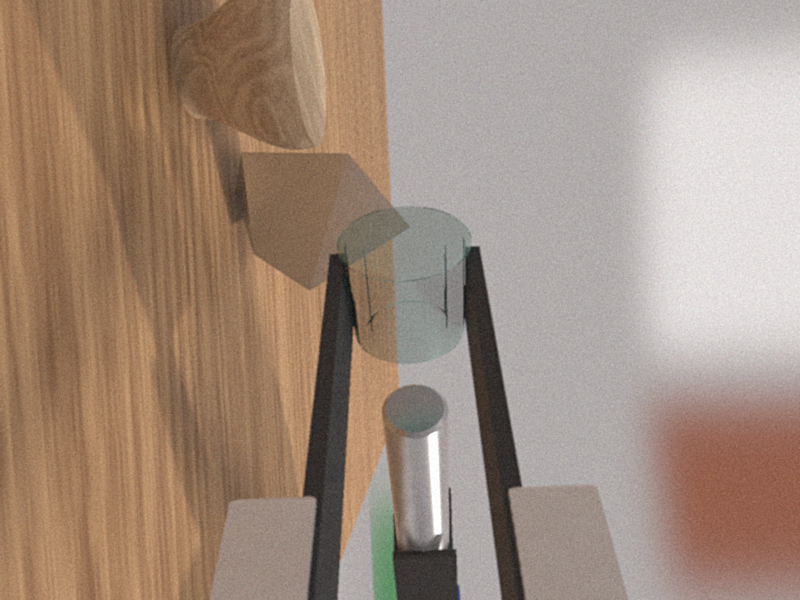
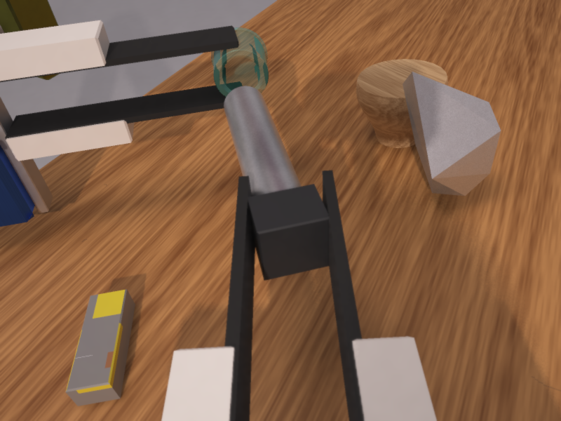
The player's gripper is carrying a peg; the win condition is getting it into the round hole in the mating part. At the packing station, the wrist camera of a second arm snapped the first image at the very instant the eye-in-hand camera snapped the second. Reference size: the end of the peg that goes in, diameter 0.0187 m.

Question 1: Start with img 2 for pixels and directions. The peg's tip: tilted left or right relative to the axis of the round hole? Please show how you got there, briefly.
Tip at [243, 104]
50 mm back along its center line: [265, 166]
If it were straight, that would be at [250, 168]
The difference has a component of 16.1 px right
At about 2.68 px/mm, that's 16.1 / 2.68 = 6.0 mm
Its back end leans asin(6.0 / 50) = 7° that way, so its tip points left
Answer: Left
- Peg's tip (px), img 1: [414, 407]
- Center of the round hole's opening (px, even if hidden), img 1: [409, 327]
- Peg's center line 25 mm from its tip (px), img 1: [417, 457]
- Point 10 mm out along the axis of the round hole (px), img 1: [411, 357]
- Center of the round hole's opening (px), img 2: [241, 76]
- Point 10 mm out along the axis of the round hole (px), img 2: [242, 85]
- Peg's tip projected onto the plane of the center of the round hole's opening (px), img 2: [241, 76]
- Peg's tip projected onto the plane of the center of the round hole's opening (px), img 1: [409, 328]
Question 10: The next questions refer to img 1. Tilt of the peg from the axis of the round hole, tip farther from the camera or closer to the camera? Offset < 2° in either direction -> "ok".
Closer
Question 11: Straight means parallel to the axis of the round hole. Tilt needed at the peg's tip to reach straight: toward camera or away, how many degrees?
Away, 7°
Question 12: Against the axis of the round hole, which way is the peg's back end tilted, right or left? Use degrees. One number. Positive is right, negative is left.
0
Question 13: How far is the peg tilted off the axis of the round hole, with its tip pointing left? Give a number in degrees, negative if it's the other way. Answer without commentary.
0
